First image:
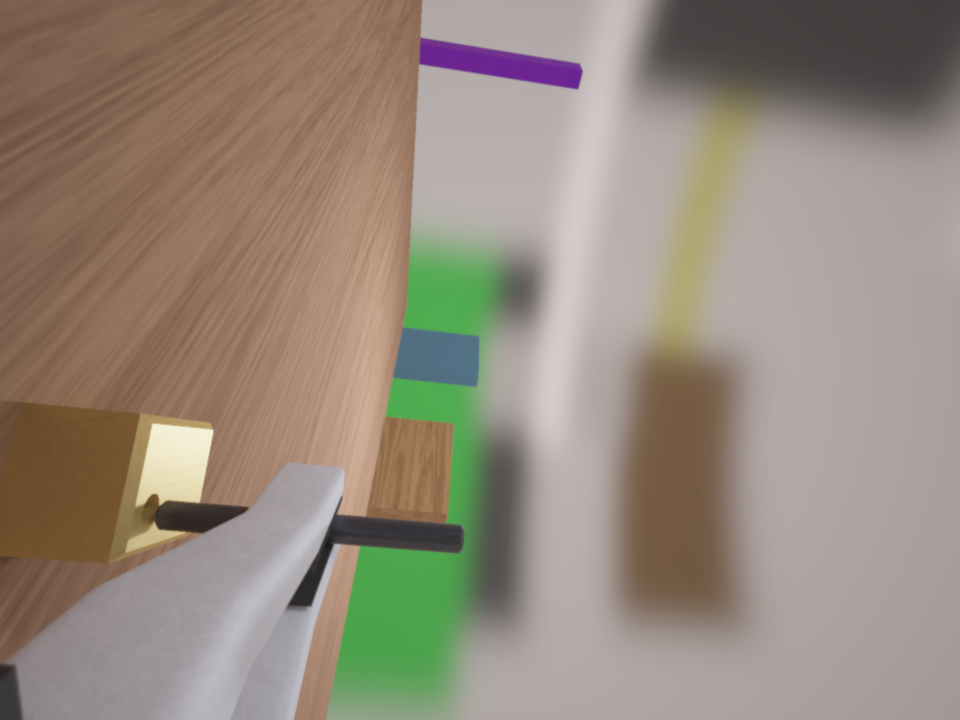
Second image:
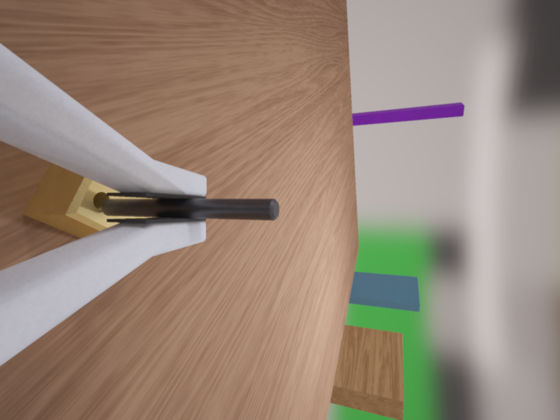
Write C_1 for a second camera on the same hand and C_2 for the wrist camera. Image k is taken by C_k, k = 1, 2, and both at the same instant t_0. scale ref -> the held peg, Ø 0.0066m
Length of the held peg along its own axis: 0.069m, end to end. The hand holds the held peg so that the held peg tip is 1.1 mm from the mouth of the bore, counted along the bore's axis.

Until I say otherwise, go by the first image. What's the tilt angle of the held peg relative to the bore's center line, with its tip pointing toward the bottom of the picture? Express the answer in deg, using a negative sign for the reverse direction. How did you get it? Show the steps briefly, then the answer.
Tip at (160, 514)
50 mm back along its center line: (383, 532)
If it were straight, that would be at (383, 532)
The difference has a component of 0.0 px toward the bottom of the picture
At about 4.54 px/mm, that's 0.0 / 4.54 = 0.0 mm
Its rear end leans asin(0.0 / 50) = 0° that way
=> 0

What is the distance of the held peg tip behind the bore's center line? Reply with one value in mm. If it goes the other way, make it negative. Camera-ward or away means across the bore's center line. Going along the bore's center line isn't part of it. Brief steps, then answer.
The first image: tip at (160, 514), bore at (150, 509)
The second image: tip at (108, 207), bore at (101, 201)
Let g be the gap along the axis, d the offset away from the first image's camera, and s the offset downward in the first image
s ≈ 0.9 mm
In the first image it looks 2.1 mm out along the axis: 0.9 g + 0.43 d = 2.1
In the second image it looks 2.4 mm across the axis (down is positive): 0.59 d + 0.81 s = 2.4
Solving: g = 1.0 mm, d = 2.8 mm
=> 2.8
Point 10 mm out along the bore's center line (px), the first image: (197, 513)
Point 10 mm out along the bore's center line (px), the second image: (121, 201)
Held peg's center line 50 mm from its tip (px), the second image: (222, 208)
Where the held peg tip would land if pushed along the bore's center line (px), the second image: (106, 207)
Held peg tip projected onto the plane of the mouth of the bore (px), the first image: (155, 514)
